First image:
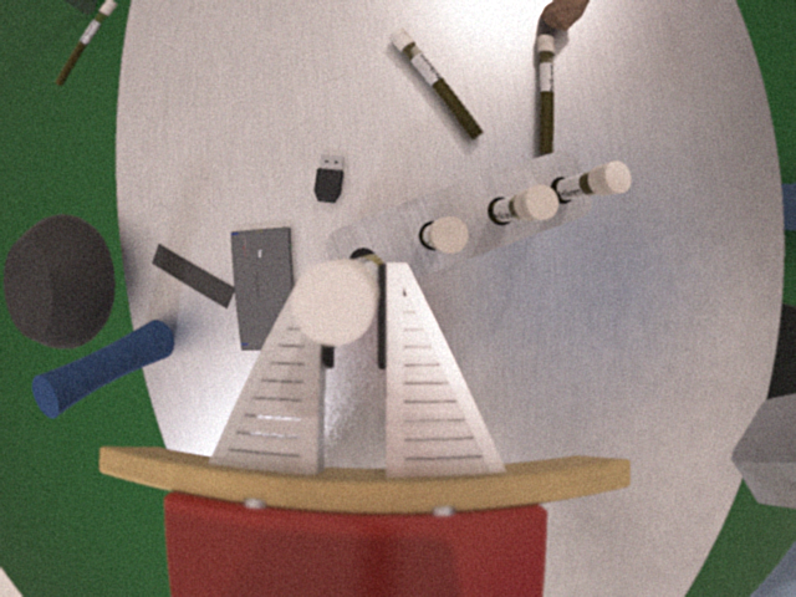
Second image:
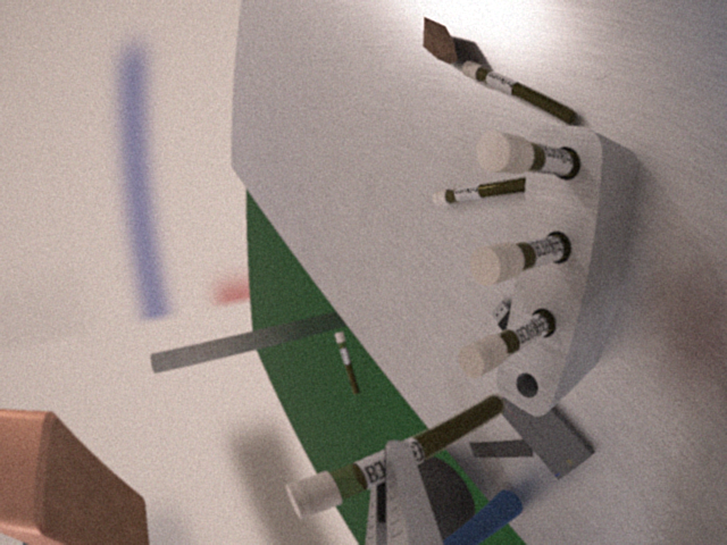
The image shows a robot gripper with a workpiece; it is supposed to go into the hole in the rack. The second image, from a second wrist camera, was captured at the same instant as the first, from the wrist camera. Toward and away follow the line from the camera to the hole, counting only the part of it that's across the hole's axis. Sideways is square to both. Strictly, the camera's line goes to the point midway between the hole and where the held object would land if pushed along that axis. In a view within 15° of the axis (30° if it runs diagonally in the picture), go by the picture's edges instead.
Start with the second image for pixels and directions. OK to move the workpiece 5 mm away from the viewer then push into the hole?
Yes. It's already straight, so go ahead.
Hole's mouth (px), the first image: [363, 262]
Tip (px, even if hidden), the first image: [371, 267]
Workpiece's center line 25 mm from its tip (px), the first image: [366, 271]
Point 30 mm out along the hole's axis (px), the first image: [356, 267]
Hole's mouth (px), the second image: [526, 385]
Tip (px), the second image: [497, 403]
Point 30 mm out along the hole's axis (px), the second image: [487, 412]
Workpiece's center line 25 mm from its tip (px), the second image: [454, 429]
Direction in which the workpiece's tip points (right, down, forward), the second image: [0.87, -0.17, 0.46]
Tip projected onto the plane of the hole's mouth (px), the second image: [532, 378]
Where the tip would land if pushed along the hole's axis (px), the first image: [375, 262]
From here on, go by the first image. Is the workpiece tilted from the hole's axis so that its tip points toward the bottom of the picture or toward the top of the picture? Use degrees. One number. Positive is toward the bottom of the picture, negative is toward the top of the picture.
1.1
